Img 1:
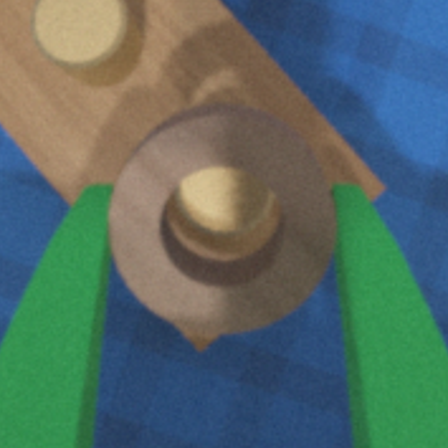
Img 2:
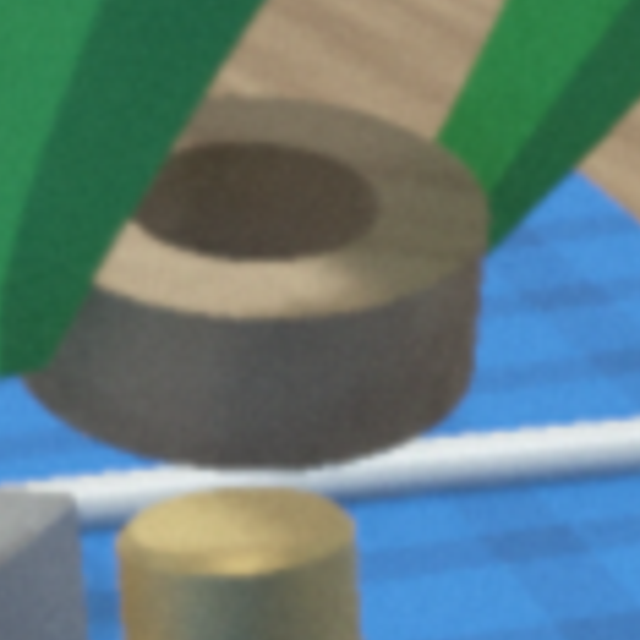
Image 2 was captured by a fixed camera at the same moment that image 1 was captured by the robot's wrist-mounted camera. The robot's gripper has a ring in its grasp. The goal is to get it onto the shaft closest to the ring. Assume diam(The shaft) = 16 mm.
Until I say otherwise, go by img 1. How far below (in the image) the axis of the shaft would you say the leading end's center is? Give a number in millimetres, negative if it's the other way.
2.8
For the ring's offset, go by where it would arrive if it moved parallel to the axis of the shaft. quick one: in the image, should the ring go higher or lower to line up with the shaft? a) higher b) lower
a
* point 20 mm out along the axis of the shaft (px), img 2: (213, 227)
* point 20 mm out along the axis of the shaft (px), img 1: (225, 186)
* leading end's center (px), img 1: (223, 206)
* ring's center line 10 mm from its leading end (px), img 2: (249, 219)
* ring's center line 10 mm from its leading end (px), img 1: (222, 226)
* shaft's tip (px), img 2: (234, 520)
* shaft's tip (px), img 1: (225, 186)
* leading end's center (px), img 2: (241, 356)
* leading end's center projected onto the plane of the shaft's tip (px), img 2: (253, 531)
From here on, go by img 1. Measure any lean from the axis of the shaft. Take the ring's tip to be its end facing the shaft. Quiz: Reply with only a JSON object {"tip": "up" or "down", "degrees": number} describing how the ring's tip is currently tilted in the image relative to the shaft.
{"tip": "up", "degrees": 14}
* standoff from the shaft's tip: 12.0 mm
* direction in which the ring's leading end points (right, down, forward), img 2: [-0.01, 0.81, 0.58]
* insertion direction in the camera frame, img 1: [-0.01, 0.00, 1.00]
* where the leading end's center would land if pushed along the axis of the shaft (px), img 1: (223, 204)
